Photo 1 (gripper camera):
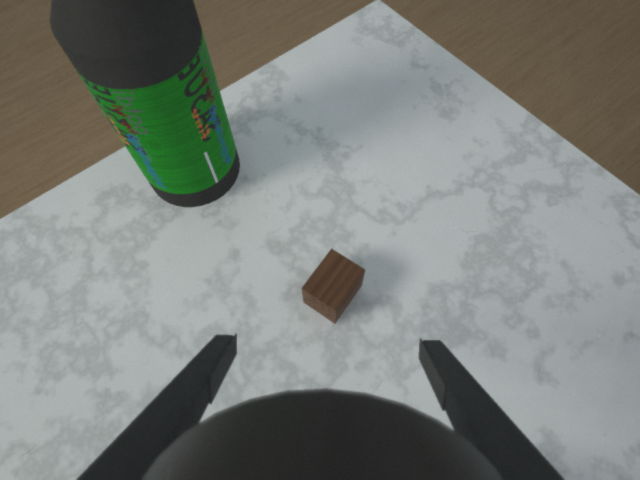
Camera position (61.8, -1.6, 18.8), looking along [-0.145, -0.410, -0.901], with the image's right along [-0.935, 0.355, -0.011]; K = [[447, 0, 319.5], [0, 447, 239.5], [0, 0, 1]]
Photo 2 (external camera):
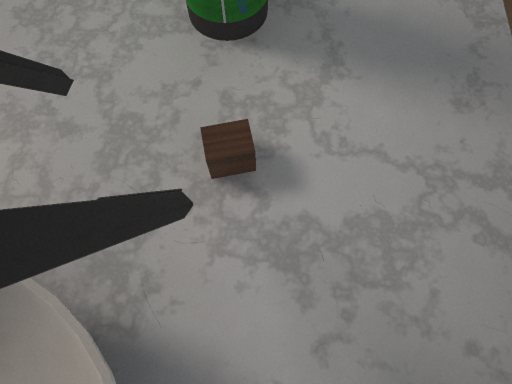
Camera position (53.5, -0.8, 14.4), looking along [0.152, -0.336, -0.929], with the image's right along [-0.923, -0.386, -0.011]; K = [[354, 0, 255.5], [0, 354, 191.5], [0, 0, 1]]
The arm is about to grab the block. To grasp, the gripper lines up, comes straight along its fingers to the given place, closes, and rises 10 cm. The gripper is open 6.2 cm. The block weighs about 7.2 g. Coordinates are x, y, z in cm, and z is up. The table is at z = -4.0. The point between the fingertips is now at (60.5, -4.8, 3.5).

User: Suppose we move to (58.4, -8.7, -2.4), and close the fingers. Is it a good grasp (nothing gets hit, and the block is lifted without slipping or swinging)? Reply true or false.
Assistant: true

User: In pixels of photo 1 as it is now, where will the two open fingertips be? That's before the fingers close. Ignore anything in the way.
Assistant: (276, 280) and (399, 283)

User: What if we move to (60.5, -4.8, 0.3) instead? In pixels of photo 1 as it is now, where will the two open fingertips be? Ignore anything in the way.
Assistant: (251, 361) and (403, 365)

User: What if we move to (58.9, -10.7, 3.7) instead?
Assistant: (232, 186) and (389, 189)
